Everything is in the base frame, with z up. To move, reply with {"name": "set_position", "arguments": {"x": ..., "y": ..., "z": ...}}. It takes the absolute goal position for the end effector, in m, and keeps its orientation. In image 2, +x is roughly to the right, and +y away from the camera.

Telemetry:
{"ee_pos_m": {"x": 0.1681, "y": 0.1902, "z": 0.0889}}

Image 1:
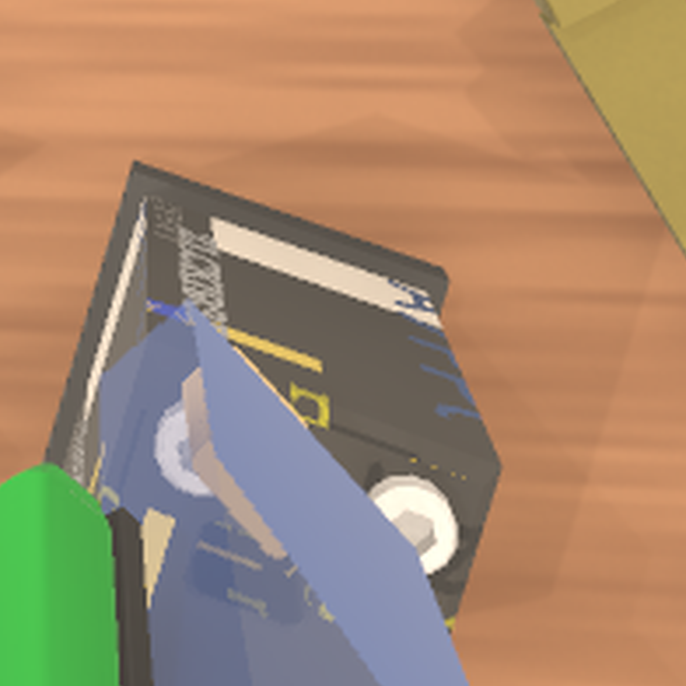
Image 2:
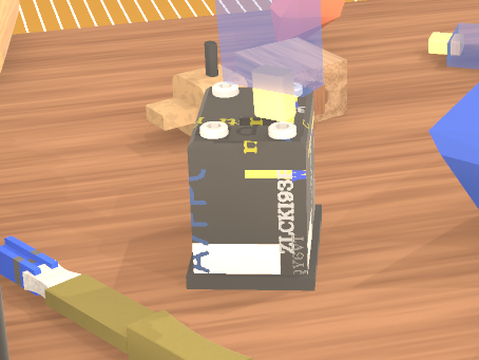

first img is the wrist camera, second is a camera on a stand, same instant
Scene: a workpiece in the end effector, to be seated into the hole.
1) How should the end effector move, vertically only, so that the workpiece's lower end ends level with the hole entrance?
{"name": "set_position", "arguments": {"x": 0.1681, "y": 0.1902, "z": 0.0818}}
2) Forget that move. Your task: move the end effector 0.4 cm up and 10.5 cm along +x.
{"name": "set_position", "arguments": {"x": 0.2731, "y": 0.1902, "z": 0.0929}}
